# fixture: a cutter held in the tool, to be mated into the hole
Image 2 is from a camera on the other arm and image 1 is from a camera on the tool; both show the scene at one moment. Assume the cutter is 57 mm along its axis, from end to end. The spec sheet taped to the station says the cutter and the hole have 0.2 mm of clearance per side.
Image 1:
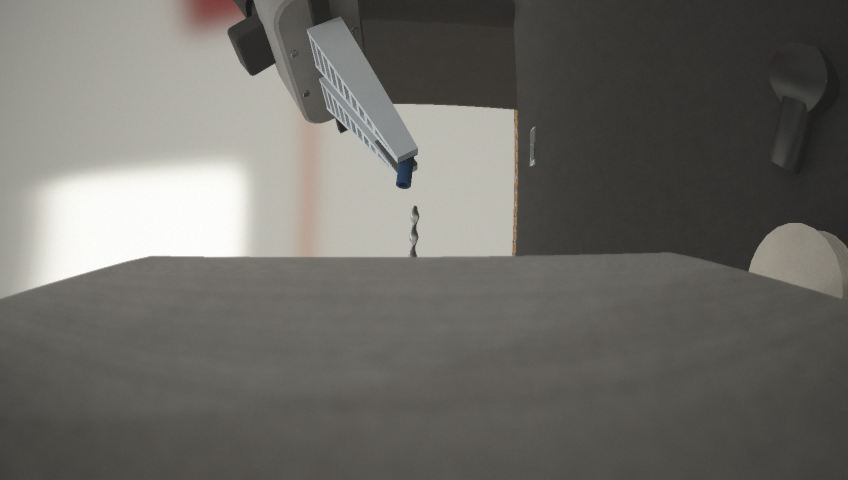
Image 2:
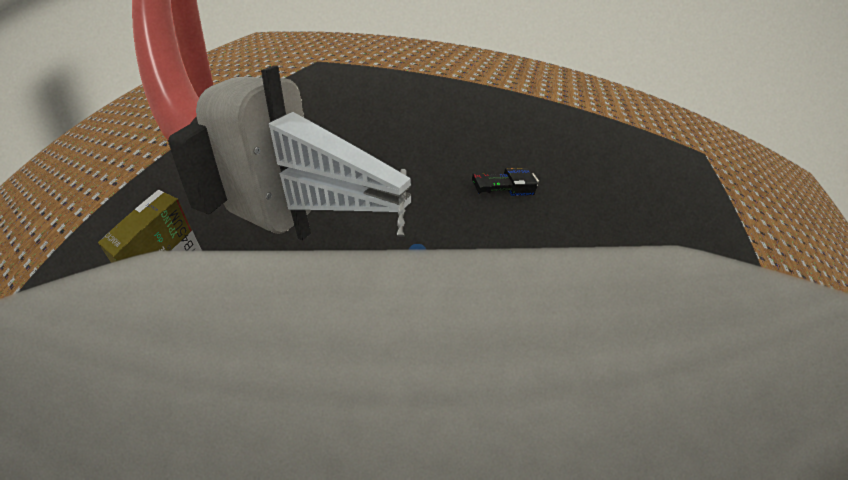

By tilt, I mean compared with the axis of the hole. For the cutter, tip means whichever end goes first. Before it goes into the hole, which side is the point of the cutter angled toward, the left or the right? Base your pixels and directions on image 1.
It's angled toward the left.
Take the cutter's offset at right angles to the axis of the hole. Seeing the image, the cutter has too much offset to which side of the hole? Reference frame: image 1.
The right
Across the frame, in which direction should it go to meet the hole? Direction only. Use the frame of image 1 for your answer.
left
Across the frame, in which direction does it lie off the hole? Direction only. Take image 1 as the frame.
right
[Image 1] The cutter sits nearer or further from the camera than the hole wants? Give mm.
Nearer, 8.1 mm.
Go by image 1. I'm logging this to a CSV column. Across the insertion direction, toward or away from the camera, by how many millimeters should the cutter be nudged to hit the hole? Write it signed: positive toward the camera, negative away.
-8.1
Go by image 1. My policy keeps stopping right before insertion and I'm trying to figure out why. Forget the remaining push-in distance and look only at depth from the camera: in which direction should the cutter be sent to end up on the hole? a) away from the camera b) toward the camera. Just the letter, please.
a
